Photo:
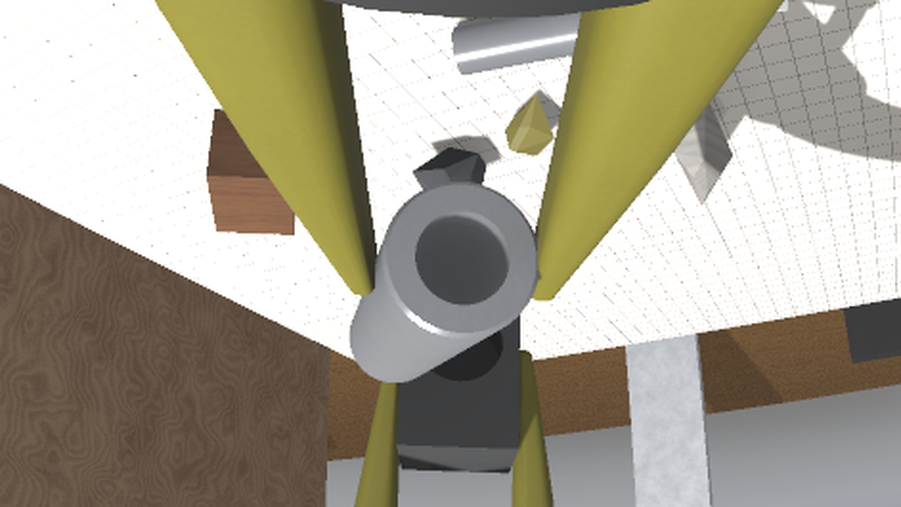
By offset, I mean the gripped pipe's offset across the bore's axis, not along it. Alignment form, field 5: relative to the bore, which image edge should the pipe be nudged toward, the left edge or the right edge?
Right edge
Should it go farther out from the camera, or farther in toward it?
Farther out from the camera, 4.5 mm.
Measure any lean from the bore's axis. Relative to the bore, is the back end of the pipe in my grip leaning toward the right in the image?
Yes
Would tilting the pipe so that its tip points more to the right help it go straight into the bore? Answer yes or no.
yes
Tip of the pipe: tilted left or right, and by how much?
Left by 7.9°
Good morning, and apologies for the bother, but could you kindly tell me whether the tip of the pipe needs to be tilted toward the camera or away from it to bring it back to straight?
Toward
